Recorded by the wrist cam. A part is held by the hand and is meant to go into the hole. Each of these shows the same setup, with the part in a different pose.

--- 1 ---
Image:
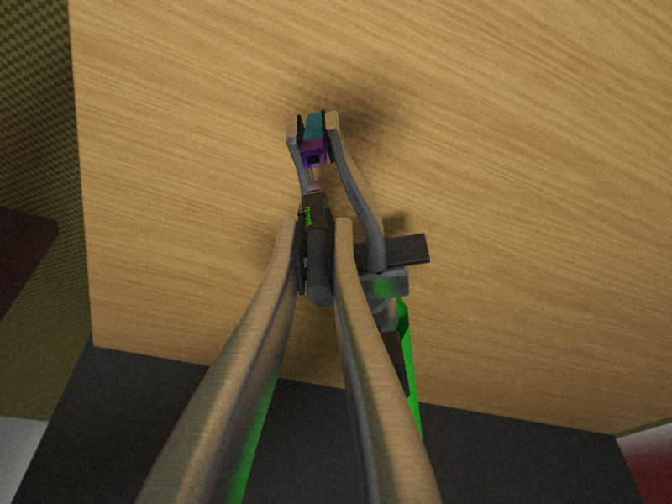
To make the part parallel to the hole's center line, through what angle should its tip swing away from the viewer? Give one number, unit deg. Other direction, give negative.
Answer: -1.0
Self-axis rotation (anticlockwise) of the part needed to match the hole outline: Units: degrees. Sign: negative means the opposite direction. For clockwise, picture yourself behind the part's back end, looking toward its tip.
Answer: 0.5
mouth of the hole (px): [313, 159]
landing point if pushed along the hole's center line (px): [316, 167]

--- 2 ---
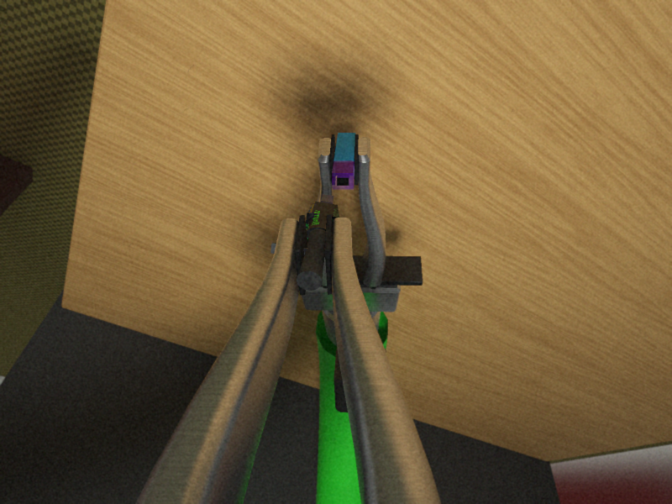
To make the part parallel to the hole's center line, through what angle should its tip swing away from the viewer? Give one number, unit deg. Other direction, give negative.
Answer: -10.4
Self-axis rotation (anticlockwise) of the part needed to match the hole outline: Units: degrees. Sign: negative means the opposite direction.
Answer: 9.7
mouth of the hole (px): [342, 181]
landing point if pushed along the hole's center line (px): [331, 176]

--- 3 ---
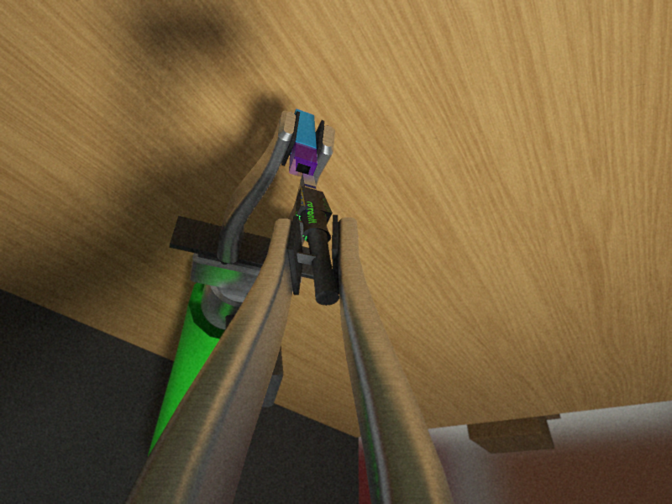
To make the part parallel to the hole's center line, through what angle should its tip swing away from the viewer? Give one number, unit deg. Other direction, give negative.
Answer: -0.5
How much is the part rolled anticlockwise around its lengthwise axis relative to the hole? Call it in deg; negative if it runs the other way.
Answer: -0.4
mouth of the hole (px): [303, 168]
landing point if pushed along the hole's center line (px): [306, 168]

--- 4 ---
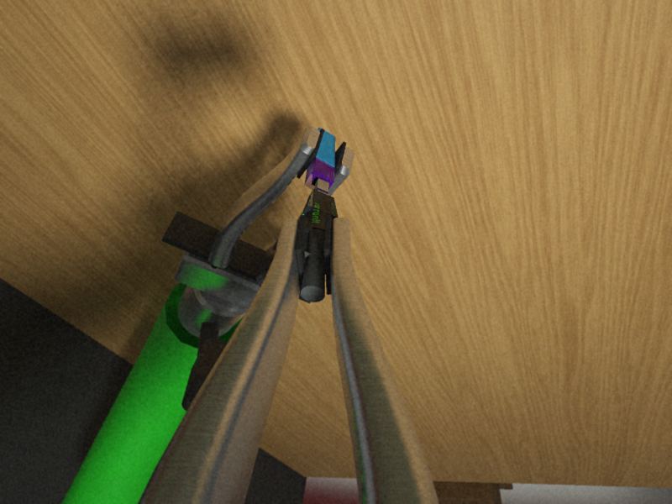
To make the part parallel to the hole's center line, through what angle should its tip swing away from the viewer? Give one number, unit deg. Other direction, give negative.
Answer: 0.0
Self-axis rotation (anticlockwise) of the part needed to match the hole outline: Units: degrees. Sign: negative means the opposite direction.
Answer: -5.4
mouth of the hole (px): [319, 183]
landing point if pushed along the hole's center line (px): [322, 179]

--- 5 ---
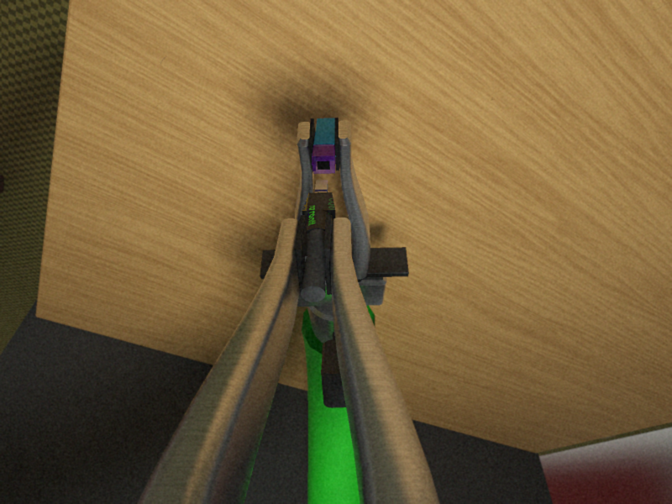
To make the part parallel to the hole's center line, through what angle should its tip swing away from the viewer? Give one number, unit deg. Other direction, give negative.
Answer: 0.0
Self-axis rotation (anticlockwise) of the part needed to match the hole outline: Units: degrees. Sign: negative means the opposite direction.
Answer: 0.0
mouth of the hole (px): [323, 165]
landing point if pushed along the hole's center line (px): [323, 165]

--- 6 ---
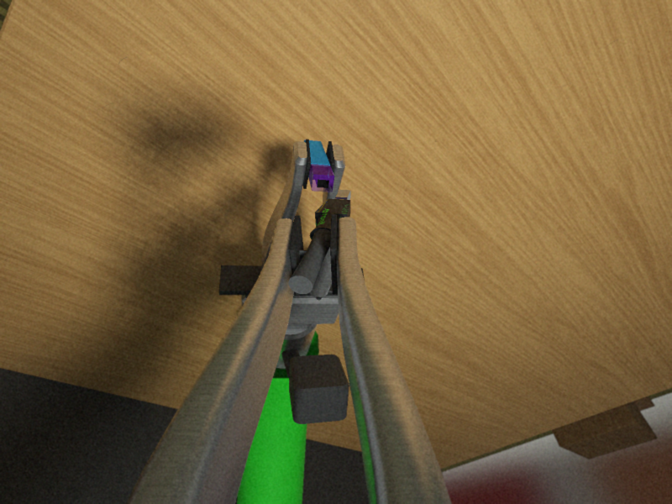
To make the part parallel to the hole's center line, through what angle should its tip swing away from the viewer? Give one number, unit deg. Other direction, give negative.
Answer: -9.6
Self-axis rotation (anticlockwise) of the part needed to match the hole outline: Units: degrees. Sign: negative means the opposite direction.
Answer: -10.3
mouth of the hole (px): [323, 183]
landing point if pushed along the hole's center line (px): [336, 170]

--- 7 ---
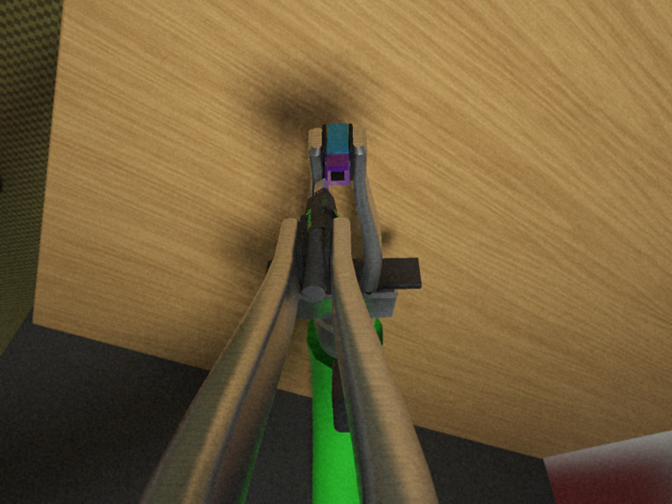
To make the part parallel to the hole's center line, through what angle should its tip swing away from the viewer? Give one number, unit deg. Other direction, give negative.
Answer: 0.0
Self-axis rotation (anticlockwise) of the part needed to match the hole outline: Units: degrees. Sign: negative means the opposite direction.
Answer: -31.8
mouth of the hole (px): [337, 176]
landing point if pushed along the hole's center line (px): [322, 182]

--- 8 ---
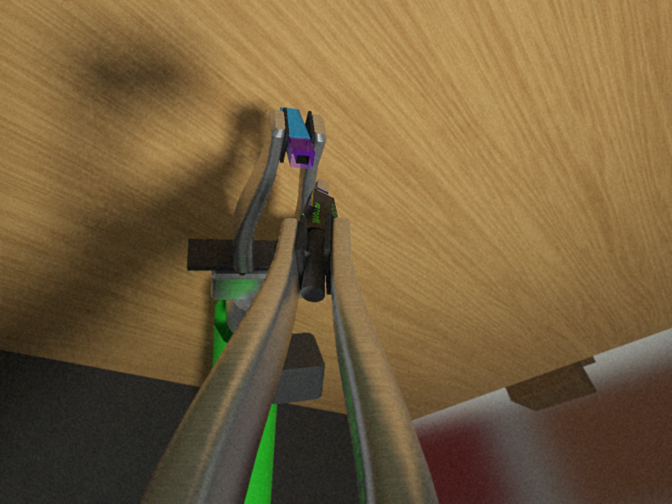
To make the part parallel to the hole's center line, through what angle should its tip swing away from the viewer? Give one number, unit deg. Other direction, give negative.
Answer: -6.4
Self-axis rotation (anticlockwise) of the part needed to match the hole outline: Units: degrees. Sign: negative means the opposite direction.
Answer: 16.7
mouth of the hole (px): [302, 159]
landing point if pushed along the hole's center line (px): [315, 165]
